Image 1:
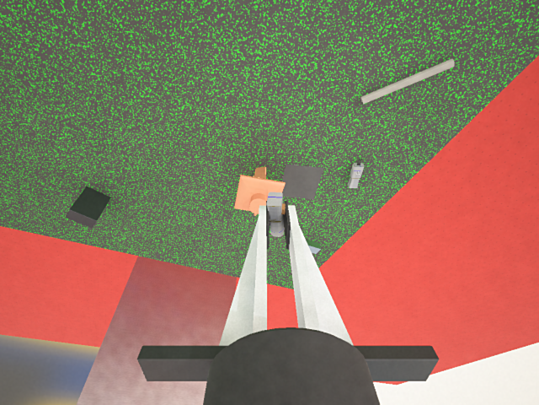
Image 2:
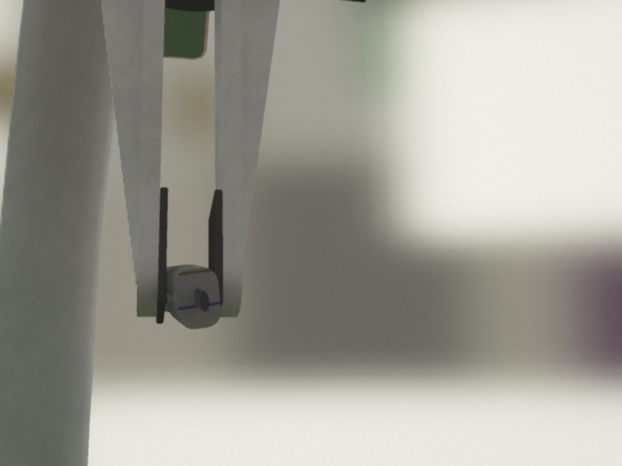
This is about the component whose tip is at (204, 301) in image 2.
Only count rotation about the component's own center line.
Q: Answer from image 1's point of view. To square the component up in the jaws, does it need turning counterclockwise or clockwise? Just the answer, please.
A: Counterclockwise
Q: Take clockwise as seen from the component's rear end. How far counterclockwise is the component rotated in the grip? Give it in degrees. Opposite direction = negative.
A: -8
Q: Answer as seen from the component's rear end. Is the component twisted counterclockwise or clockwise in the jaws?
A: Clockwise
